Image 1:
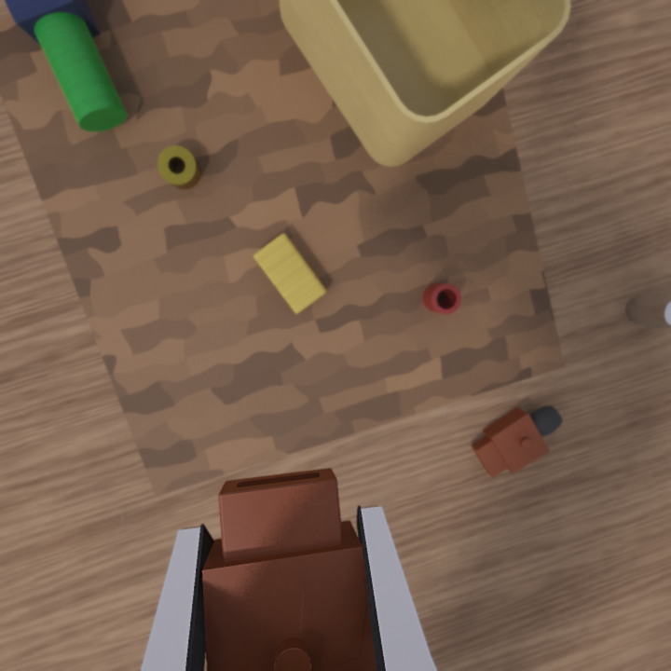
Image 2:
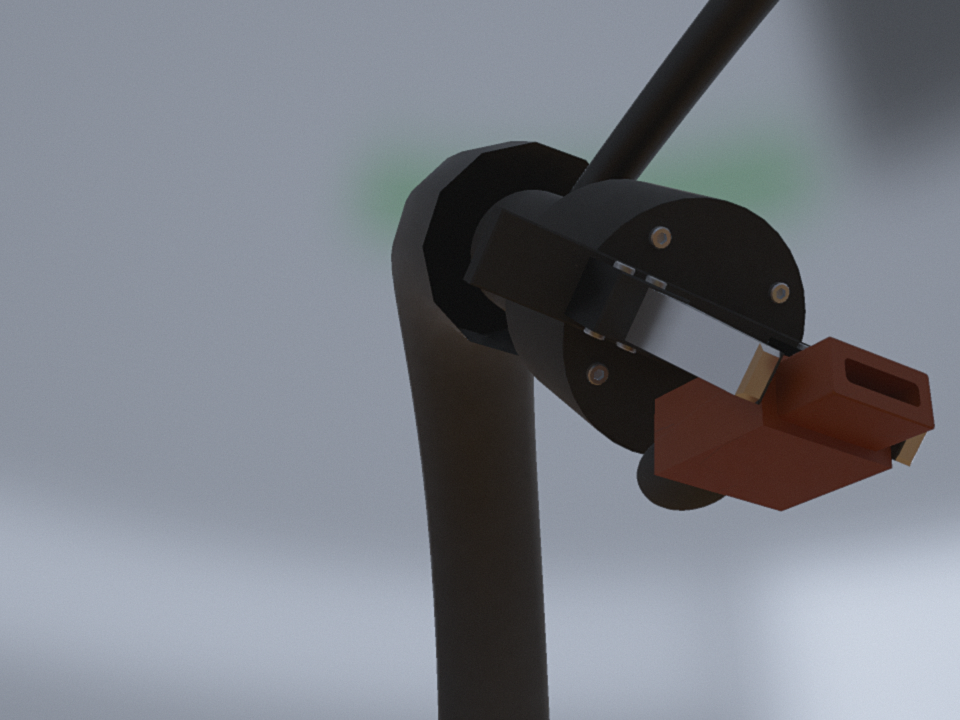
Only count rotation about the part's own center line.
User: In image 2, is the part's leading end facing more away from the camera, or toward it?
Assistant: Toward
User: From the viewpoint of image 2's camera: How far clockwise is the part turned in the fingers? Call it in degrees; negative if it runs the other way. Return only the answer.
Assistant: -4
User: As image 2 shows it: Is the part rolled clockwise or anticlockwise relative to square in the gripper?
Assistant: Anticlockwise
